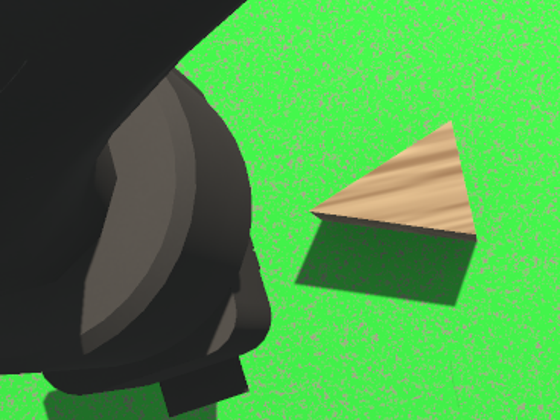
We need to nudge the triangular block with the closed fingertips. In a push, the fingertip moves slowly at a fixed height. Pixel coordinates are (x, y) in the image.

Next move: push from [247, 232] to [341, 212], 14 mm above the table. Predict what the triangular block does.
It slides along with almost no turn.
